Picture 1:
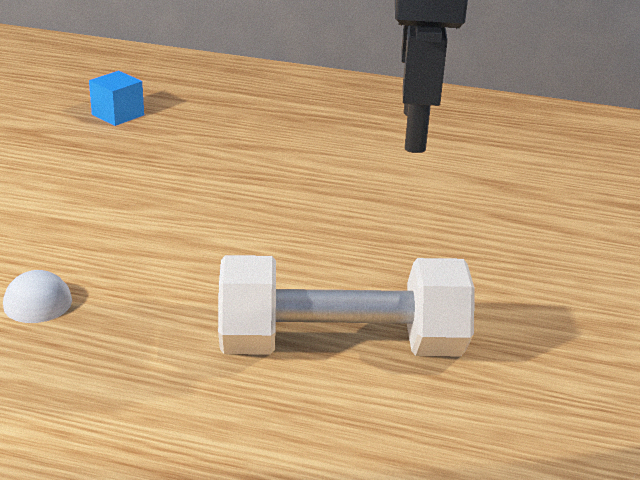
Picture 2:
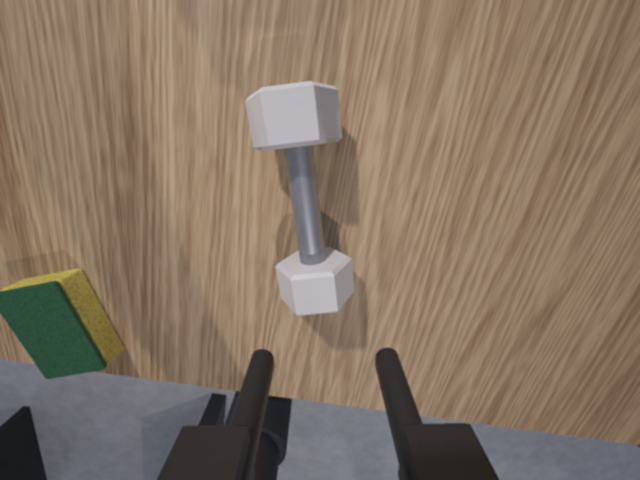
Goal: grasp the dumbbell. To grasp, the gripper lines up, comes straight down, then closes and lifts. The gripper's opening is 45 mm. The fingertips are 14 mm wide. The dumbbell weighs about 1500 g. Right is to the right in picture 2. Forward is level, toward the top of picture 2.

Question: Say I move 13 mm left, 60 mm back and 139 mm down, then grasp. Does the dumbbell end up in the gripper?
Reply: No
